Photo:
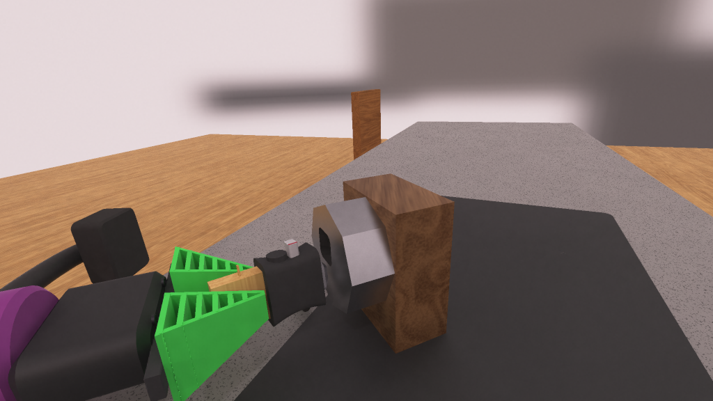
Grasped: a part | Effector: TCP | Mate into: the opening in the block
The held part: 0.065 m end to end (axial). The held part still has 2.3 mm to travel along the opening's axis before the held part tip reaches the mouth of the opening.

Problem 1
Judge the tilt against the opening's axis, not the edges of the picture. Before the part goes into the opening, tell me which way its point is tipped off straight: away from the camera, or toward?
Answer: Away
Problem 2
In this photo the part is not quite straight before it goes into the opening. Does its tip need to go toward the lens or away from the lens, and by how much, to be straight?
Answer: Toward the lens, 7.4°
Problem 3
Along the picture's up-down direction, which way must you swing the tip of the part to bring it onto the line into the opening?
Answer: Downward
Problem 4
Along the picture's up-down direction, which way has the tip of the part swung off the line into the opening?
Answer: Upward
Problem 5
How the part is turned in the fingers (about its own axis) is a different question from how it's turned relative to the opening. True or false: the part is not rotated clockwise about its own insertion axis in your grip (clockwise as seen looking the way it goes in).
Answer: True
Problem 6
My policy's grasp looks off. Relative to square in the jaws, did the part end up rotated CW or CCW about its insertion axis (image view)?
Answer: CCW
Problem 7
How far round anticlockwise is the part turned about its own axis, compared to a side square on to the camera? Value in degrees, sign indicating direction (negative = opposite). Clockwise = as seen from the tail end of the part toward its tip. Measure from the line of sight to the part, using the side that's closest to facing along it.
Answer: -27.2
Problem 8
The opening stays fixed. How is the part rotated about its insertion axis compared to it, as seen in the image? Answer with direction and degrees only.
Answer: counterclockwise 6.4 degrees
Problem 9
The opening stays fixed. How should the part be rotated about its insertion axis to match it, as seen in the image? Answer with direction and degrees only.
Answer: clockwise 6.4 degrees
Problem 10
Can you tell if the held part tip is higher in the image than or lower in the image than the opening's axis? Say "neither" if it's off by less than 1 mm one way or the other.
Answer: lower
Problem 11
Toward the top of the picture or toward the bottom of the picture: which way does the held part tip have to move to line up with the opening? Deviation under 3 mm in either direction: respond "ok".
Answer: up
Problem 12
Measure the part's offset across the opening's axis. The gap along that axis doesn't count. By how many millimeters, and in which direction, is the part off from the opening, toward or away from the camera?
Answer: 7.9 mm away from the camera
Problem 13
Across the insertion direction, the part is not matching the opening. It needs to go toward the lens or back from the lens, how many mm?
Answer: Toward the lens, 7.9 mm.
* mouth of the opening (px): (325, 246)
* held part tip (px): (323, 270)
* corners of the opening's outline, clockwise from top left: (318, 225), (329, 237), (332, 269), (320, 254)
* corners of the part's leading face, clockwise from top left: (318, 260), (326, 265), (328, 281), (320, 275)
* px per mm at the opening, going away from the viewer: 0.5
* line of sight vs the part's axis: 68.1 deg
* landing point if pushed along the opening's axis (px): (326, 269)
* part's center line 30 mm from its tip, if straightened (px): (275, 283)
